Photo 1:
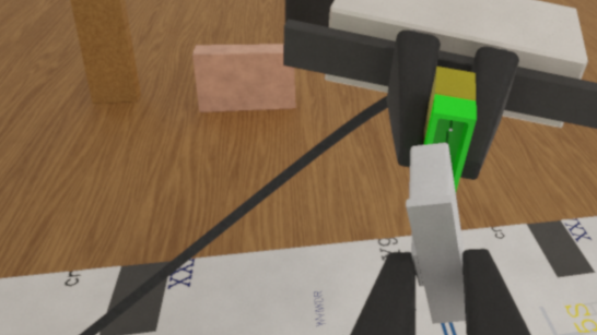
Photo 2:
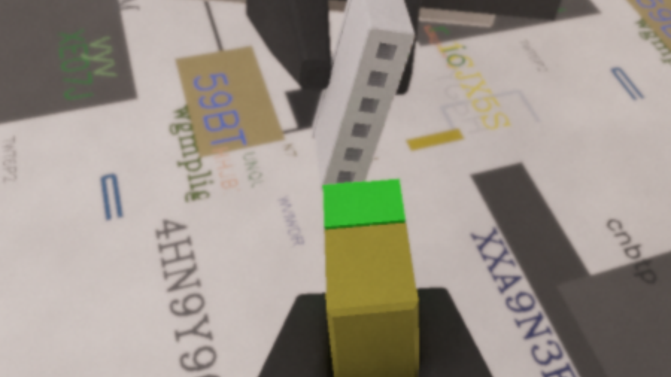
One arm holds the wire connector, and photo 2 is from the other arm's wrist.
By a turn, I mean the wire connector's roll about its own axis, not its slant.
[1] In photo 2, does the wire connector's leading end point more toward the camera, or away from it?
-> toward
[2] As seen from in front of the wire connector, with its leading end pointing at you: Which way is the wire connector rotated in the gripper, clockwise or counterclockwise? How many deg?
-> clockwise, 4.7°
